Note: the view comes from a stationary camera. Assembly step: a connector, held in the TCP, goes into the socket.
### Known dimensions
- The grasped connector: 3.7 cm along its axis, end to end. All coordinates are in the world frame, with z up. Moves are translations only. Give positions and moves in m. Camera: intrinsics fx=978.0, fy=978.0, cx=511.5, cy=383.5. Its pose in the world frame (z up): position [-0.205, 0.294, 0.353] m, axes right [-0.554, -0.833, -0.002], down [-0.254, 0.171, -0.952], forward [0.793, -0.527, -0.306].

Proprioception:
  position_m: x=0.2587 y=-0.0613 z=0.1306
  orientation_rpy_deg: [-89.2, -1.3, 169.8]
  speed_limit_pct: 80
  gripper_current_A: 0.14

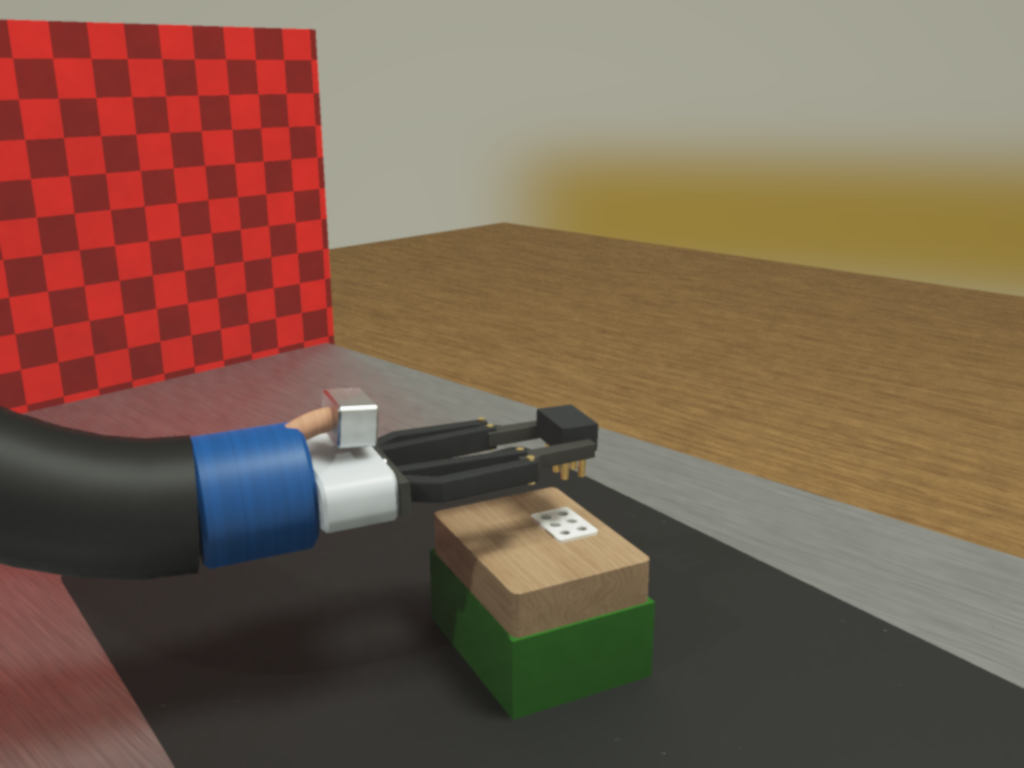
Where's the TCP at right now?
x=0.2587 y=-0.0613 z=0.1306
